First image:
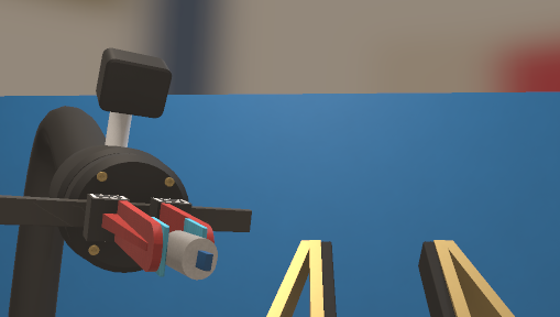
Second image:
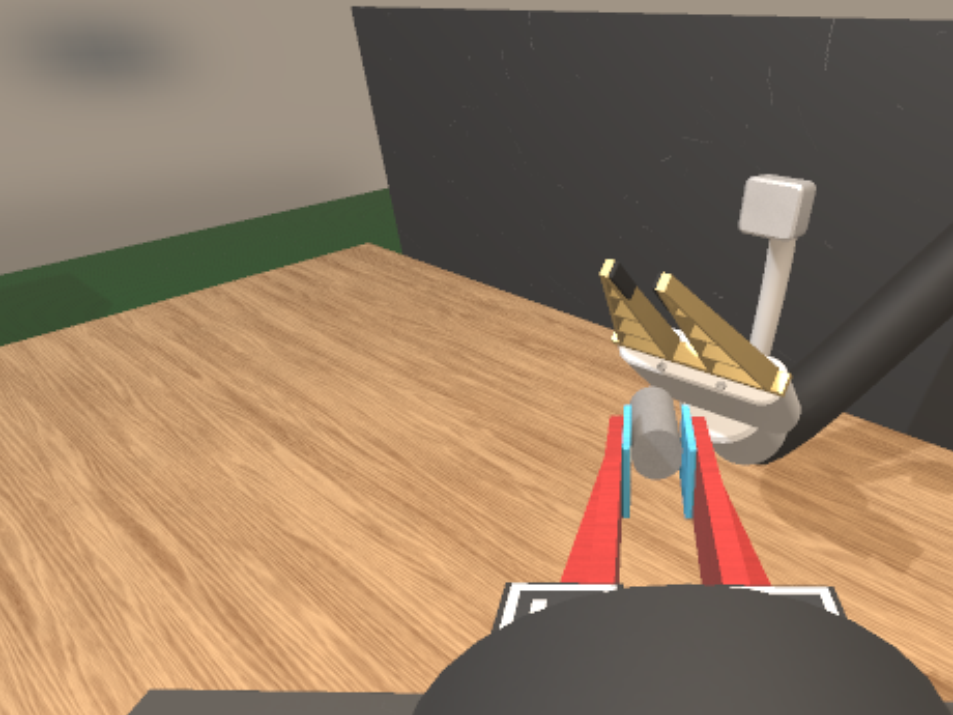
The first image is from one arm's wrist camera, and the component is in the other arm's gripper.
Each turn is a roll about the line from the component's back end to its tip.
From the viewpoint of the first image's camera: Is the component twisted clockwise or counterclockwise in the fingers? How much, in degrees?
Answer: 5° clockwise
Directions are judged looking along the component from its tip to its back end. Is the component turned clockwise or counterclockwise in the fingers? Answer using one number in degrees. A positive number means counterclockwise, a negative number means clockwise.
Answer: -5
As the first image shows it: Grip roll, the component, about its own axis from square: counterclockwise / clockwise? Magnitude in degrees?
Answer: 5° clockwise
